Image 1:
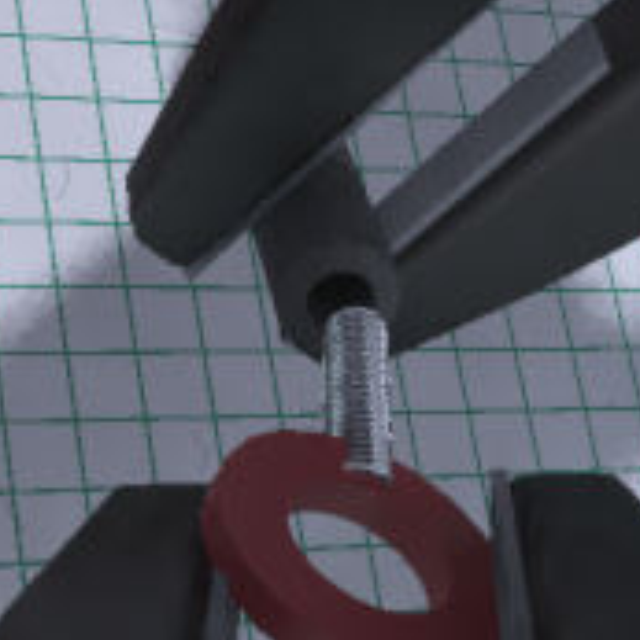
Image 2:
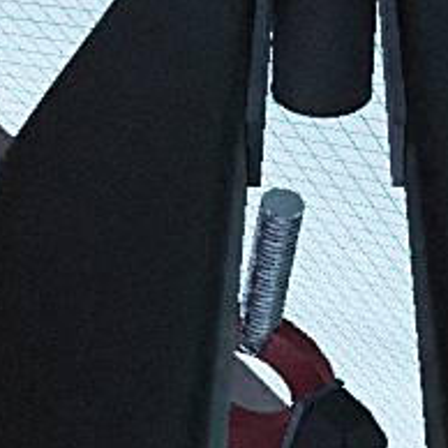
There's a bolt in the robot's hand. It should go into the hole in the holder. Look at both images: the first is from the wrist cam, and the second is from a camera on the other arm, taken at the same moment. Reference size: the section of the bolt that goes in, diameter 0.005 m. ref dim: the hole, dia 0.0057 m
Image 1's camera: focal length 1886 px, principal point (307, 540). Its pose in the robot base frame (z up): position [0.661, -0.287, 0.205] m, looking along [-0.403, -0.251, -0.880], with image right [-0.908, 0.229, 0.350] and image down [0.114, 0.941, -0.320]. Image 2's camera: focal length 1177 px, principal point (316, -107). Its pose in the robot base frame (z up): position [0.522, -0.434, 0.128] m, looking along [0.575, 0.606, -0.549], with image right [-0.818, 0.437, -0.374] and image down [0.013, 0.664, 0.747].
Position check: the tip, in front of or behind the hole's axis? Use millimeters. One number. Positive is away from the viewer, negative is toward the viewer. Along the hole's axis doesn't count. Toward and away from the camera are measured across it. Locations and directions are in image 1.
-4
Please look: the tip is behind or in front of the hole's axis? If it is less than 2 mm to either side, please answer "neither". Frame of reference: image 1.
in front
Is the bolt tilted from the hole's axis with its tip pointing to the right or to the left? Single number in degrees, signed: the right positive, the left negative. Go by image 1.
10
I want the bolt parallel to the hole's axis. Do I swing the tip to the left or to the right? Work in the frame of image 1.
left
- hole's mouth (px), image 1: (339, 301)
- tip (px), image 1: (355, 333)
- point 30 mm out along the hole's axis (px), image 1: (416, 522)
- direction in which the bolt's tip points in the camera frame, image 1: [0.01, -0.62, 0.78]
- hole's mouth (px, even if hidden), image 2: (321, 94)
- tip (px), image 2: (282, 201)
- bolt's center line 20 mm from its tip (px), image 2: (256, 337)
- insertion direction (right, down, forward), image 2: [0.04, -0.94, -0.33]
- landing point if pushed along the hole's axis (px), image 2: (285, 105)
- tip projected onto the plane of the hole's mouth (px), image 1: (328, 256)
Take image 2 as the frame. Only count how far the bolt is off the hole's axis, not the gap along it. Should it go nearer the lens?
No
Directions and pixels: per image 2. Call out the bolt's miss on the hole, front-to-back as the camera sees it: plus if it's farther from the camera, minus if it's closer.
-3 mm
